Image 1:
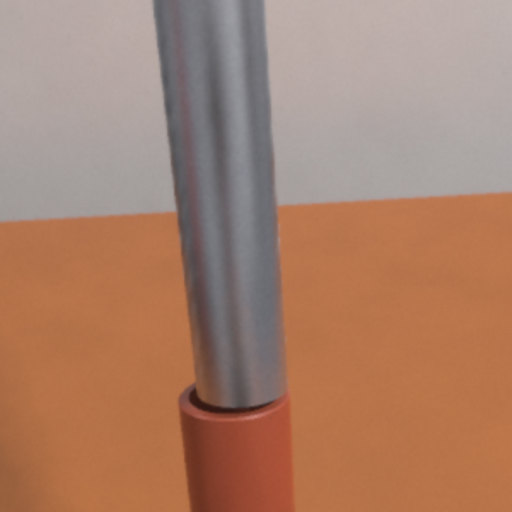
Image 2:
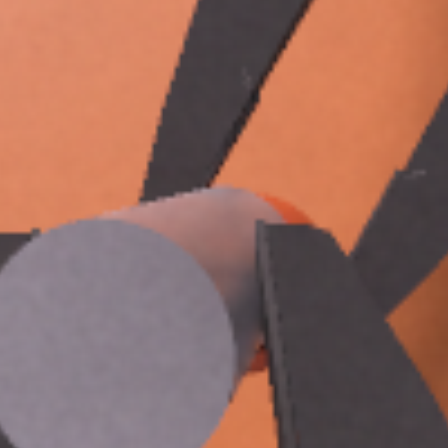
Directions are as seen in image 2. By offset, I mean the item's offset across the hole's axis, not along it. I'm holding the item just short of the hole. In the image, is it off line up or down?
up
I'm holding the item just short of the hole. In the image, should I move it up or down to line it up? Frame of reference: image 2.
down
